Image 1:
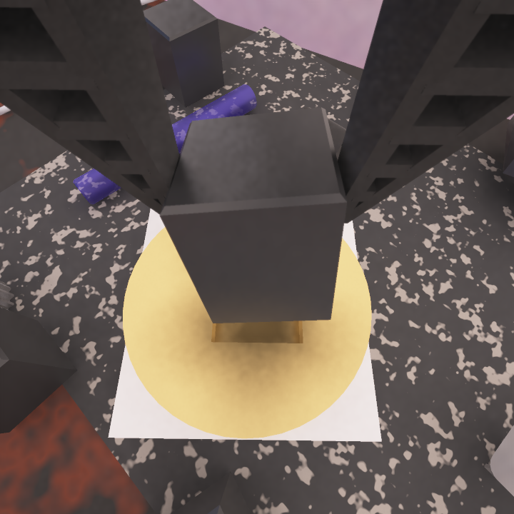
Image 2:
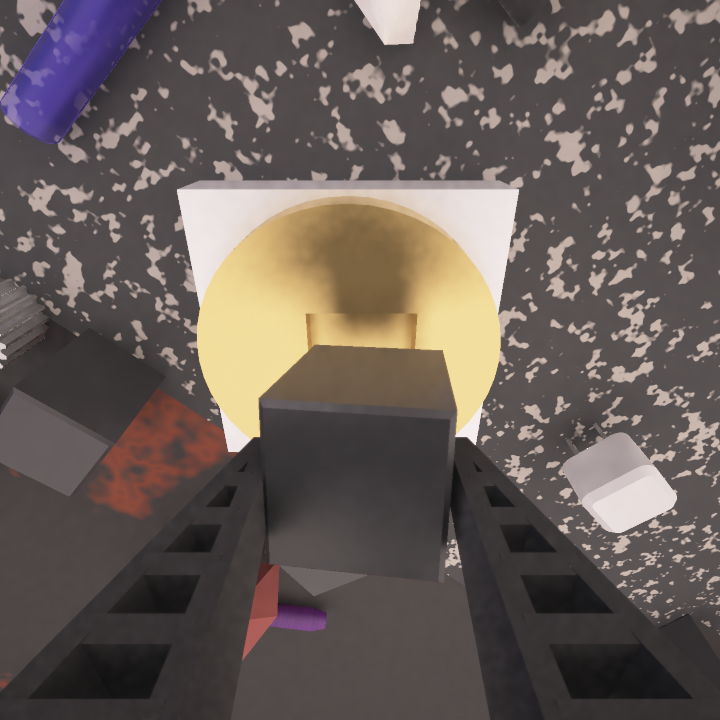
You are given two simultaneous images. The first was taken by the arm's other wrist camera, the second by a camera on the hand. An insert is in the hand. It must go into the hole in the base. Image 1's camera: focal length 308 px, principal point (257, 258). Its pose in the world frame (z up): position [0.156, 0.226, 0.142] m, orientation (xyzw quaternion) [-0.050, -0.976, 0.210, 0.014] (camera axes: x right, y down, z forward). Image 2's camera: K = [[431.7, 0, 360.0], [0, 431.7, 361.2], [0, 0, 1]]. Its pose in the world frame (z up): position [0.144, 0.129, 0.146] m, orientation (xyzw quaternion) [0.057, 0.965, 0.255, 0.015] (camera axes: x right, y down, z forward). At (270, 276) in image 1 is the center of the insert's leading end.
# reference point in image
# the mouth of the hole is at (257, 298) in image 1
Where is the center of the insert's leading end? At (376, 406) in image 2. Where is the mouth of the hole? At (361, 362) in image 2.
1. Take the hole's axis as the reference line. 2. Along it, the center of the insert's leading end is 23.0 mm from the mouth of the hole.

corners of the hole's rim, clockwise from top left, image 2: (305, 313), (417, 313), (411, 405), (311, 405)
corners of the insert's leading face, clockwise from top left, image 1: (227, 242), (315, 237), (325, 318), (218, 321)
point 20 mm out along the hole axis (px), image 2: (361, 399)
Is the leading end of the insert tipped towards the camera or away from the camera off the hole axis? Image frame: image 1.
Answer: towards
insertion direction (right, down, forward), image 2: [0.00, -0.49, 0.87]
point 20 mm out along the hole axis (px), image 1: (258, 279)
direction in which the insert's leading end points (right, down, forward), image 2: [0.13, -0.25, 0.96]
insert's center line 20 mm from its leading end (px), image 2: (368, 439)
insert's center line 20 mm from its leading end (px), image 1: (264, 229)
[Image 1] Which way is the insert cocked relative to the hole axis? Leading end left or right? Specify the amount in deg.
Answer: 8 degrees right
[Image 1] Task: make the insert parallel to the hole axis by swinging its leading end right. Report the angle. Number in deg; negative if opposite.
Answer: -8
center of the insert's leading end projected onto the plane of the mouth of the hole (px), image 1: (268, 298)
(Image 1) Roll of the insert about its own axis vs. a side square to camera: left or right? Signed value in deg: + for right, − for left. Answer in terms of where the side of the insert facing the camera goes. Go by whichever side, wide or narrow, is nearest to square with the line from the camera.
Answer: -7
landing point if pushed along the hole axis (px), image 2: (374, 362)
